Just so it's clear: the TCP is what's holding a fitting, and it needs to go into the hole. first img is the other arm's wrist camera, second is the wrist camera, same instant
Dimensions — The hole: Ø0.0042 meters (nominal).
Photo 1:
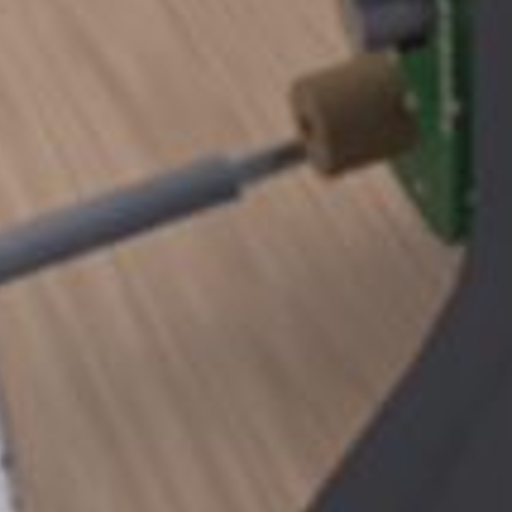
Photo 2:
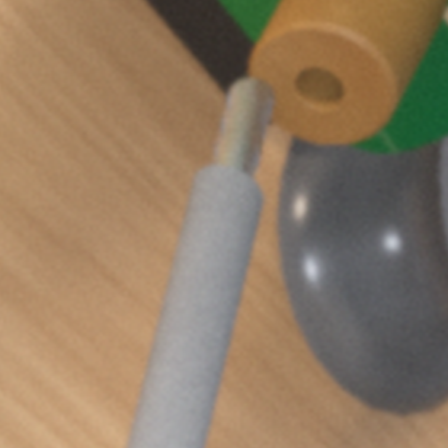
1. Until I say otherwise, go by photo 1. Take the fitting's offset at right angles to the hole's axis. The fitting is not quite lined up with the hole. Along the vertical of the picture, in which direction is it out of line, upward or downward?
Downward
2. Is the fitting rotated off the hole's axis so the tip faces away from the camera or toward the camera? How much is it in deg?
Away, 13°
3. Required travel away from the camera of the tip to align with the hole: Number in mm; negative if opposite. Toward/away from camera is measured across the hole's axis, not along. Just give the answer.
-5.5
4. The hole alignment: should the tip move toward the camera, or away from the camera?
Toward
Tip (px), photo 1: (298, 150)
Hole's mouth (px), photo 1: (308, 131)
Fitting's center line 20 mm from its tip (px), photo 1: (151, 202)
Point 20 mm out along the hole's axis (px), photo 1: (147, 185)
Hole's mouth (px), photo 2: (318, 89)
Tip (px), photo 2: (252, 94)
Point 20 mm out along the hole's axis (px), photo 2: (215, 279)
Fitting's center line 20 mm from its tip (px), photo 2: (203, 291)
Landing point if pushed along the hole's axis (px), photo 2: (255, 89)
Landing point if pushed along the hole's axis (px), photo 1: (303, 148)
